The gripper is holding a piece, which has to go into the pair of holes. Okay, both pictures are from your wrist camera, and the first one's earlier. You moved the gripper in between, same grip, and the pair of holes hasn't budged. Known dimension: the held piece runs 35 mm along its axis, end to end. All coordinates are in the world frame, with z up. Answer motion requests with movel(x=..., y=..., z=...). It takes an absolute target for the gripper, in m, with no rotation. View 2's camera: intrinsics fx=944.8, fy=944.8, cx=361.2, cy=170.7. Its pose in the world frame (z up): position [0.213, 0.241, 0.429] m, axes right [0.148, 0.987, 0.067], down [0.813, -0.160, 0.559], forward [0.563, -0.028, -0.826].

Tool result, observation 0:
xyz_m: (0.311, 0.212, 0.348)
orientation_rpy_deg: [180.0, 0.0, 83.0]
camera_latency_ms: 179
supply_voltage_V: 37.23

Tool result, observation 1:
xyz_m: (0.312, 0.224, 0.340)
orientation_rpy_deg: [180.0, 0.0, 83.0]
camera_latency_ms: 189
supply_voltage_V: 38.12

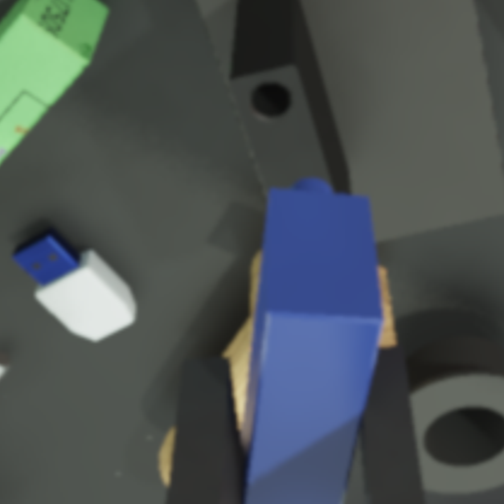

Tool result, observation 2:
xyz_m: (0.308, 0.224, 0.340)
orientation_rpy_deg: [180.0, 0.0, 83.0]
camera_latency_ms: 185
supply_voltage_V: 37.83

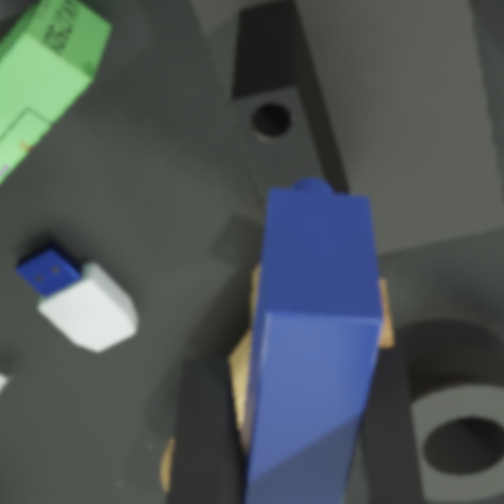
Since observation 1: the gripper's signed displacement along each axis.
(-0.004, 0.000, 0.000)

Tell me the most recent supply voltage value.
37.83 V
